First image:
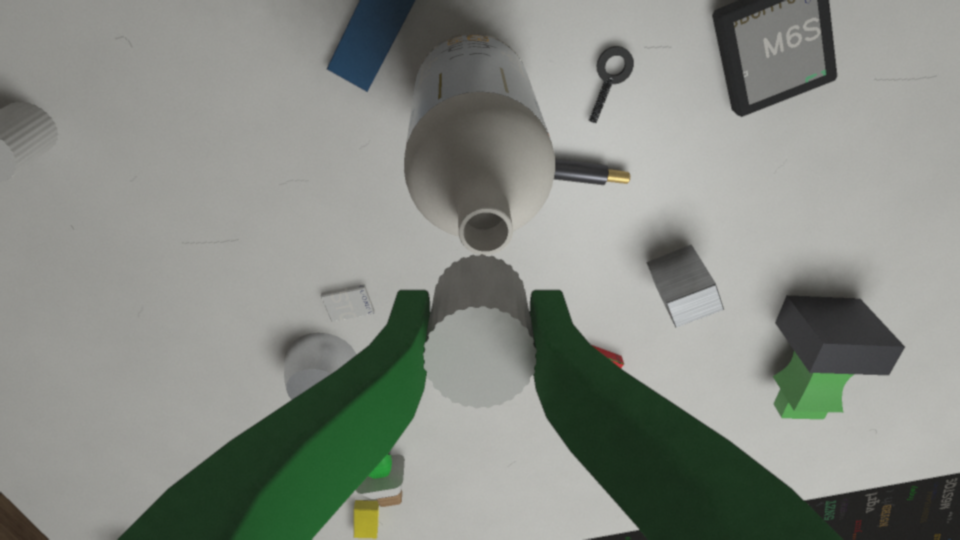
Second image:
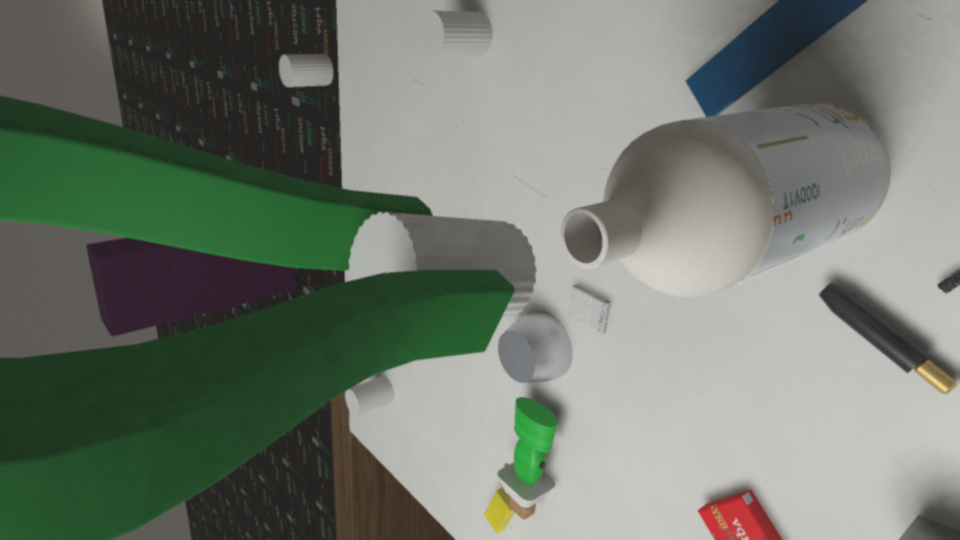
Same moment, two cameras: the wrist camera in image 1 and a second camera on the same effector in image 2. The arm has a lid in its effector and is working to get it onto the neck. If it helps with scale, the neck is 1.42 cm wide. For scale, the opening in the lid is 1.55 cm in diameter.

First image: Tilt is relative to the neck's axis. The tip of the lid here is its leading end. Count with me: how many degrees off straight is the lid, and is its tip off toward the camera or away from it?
13.6 degrees, away from the camera.

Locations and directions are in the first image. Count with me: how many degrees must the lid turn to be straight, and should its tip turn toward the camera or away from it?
13.6 degrees, toward the camera.

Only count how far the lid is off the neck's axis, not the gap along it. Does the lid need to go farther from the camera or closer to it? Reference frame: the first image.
Closer to the camera, by 4.7 mm.

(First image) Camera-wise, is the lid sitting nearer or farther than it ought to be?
farther

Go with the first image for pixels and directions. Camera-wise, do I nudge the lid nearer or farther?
nearer

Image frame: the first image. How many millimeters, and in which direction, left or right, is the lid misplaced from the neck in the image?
2.8 mm, left

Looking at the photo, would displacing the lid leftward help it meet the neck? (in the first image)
No

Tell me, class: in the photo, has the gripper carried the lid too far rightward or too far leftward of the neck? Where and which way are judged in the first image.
It has carried it too far leftward.
